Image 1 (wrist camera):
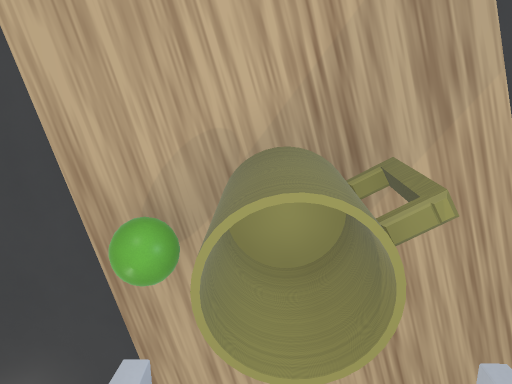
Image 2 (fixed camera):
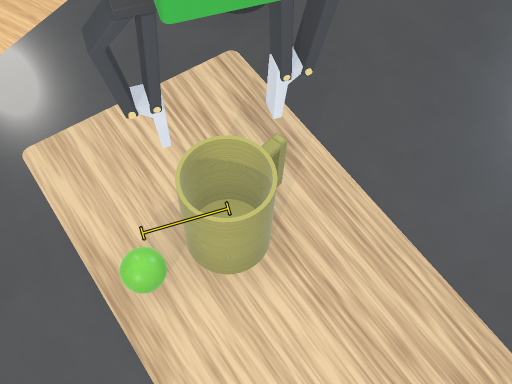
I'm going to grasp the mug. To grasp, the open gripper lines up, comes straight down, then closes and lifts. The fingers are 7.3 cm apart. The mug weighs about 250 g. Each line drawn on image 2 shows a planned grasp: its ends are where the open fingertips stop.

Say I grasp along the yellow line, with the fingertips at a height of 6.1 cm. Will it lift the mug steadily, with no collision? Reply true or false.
true
